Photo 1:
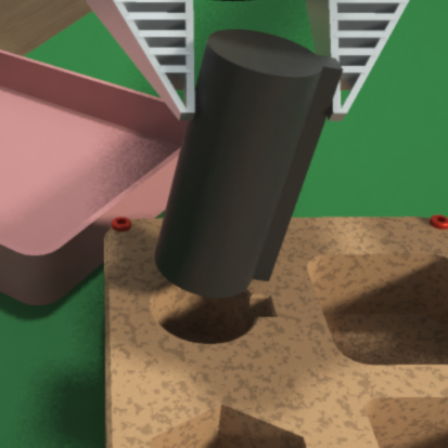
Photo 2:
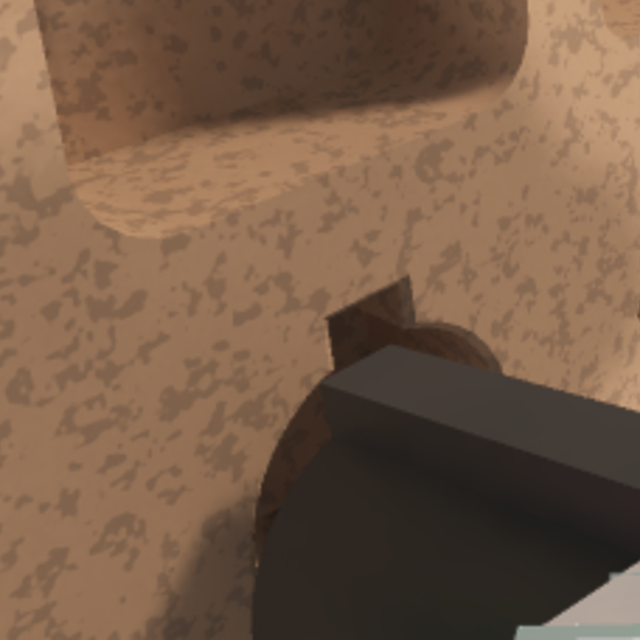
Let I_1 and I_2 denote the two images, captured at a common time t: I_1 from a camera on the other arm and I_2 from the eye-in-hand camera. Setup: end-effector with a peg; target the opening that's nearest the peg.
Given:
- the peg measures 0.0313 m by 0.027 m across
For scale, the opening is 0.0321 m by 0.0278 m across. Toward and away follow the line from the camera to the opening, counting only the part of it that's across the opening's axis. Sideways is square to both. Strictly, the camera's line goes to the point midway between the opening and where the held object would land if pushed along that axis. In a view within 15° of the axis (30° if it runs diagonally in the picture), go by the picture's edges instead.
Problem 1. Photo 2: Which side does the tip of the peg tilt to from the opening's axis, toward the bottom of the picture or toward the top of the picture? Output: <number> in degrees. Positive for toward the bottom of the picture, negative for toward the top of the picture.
5
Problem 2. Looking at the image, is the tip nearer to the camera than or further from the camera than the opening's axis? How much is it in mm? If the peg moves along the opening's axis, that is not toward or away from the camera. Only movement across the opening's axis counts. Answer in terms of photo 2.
nearer, 3.5 mm
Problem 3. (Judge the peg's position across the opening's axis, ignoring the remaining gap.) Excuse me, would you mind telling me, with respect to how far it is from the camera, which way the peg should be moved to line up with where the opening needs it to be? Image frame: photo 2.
Farther from the camera
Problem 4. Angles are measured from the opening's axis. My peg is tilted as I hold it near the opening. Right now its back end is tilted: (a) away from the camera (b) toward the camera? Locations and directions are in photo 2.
b
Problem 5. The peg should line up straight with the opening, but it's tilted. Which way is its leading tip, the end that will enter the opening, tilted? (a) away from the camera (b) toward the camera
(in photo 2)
a
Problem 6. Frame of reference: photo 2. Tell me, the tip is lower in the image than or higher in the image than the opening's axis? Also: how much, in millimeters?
lower, 5.1 mm
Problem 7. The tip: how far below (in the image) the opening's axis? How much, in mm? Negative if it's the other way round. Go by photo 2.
5.1
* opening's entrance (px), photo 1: (203, 306)
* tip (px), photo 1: (203, 265)
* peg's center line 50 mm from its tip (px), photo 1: (251, 99)
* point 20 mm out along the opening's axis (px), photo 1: (209, 246)
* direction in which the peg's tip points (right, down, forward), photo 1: [-0.17, 0.84, 0.52]
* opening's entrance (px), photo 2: (393, 477)
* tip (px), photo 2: (400, 558)
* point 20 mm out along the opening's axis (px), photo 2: (540, 567)
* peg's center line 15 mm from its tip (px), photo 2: (514, 612)
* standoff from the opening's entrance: 9.2 mm
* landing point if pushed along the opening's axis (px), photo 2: (337, 515)
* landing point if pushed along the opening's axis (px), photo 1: (200, 291)
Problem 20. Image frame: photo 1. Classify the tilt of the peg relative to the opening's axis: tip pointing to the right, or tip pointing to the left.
left
